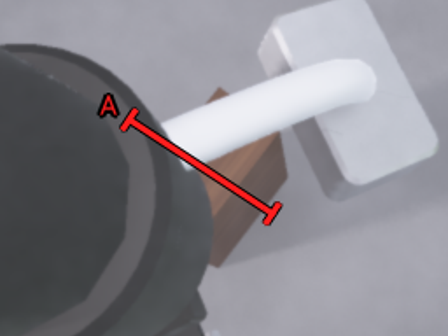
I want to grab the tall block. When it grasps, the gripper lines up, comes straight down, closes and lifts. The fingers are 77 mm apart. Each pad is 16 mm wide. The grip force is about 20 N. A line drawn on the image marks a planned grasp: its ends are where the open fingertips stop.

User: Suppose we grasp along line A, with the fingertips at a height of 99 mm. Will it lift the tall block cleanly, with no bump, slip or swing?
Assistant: Yes
